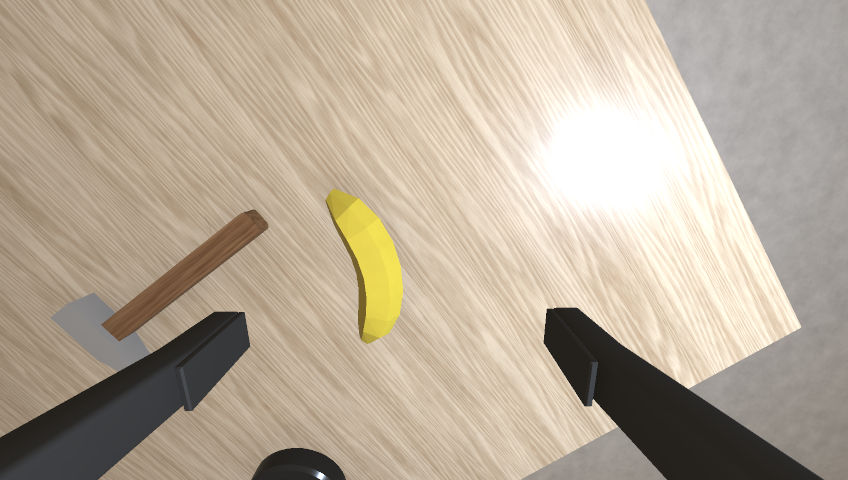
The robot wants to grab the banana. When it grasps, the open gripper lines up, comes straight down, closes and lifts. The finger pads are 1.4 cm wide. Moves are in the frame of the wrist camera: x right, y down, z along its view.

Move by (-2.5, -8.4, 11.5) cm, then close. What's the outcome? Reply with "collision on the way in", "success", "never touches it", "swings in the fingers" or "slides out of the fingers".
never touches it

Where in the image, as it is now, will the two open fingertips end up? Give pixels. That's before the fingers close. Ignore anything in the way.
(300, 165) and (449, 164)

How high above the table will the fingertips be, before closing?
1.0 cm

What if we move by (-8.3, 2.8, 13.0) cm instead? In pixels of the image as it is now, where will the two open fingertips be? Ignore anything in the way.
(231, 319) and (371, 317)

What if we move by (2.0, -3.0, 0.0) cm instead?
(303, 246) and (599, 242)
